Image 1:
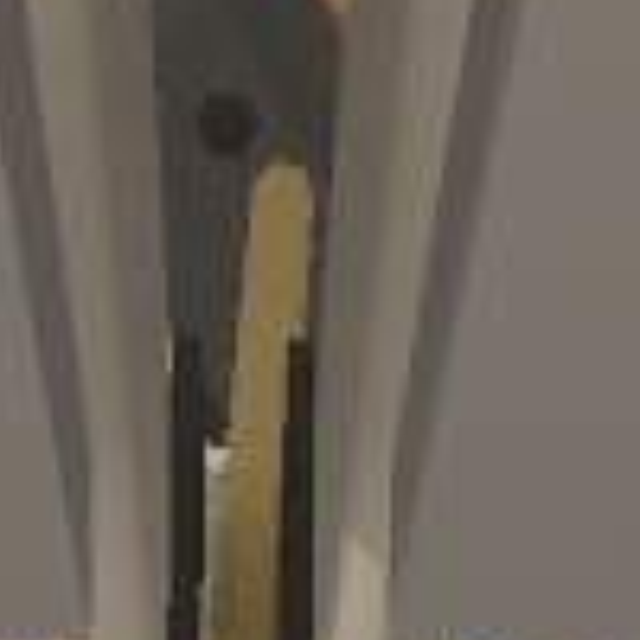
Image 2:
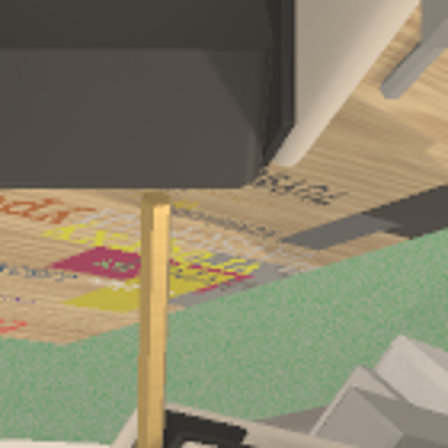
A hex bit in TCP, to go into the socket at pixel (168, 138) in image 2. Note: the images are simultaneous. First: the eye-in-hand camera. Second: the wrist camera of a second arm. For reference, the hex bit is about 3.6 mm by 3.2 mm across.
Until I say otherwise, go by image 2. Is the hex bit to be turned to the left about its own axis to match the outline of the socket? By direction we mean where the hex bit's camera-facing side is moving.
yes

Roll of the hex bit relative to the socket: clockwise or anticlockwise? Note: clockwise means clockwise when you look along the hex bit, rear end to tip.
clockwise

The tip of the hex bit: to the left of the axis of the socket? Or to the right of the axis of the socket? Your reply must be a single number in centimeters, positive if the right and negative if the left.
-0.10

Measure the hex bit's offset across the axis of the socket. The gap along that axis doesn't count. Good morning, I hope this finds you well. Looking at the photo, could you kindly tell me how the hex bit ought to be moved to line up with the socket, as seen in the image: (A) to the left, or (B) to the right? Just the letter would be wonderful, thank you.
B

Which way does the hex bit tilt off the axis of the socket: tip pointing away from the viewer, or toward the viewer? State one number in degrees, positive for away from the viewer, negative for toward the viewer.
3

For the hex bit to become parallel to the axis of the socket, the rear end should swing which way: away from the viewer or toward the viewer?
away

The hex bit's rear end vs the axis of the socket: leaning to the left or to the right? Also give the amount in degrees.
0°

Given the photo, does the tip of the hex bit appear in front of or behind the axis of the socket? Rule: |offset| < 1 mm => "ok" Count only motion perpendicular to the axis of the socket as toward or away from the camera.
behind
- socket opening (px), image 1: (227,125)
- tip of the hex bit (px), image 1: (284,188)
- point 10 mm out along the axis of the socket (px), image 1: (225,207)
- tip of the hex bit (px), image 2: (156,197)
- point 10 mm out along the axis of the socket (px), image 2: (164,217)
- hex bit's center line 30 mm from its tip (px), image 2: (151,403)
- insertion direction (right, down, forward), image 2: [0.02, -0.72, -0.69]
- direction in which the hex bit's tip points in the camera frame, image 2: [0.02, -0.76, -0.65]
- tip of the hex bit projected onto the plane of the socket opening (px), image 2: (159,119)
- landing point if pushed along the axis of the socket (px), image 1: (283,108)
